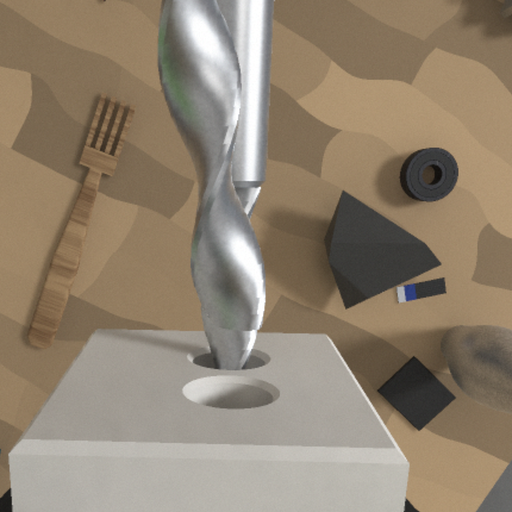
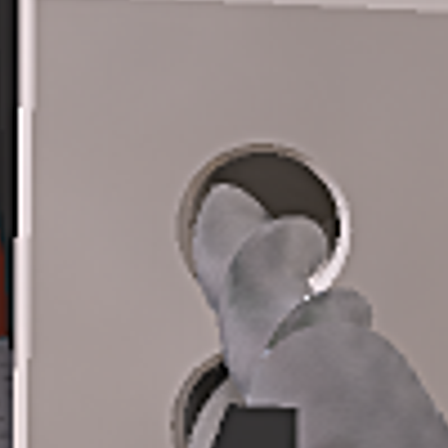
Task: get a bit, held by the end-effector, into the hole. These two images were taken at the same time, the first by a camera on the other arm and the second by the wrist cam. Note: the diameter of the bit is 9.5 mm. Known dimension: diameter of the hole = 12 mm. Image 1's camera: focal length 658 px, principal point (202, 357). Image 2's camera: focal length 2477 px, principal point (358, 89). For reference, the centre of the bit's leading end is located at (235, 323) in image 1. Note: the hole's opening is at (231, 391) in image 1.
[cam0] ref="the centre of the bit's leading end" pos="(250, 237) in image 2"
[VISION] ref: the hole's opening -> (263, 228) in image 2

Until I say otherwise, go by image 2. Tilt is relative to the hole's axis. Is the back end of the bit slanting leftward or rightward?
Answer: It slants rightward.
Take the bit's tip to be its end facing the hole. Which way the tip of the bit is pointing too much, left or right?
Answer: It points too much to the left.
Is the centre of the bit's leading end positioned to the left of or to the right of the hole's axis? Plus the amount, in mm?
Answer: Left, 0.1 mm
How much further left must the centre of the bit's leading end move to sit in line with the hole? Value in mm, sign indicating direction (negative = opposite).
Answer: -0.1
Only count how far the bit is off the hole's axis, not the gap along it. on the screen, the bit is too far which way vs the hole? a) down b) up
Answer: b
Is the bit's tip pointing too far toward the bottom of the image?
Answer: Yes
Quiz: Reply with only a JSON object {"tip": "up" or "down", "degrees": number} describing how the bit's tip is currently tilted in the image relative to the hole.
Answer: {"tip": "down", "degrees": 3}
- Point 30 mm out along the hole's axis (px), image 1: (238, 169)
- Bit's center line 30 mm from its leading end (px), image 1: (201, 82)
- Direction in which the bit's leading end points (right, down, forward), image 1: [0.15, 0.93, 0.34]
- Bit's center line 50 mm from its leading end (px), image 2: (331, 405)
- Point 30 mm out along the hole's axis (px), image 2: (228, 333)
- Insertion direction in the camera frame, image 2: [0.04, -0.18, 0.98]
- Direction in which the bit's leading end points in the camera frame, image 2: [-0.13, -0.12, 0.98]
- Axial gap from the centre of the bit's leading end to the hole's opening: 10.2 mm
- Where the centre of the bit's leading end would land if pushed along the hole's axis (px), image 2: (261, 206)
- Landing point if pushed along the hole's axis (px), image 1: (232, 395)
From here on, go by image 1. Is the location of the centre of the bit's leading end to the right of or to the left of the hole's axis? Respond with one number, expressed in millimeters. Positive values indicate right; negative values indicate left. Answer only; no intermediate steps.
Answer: +0.3
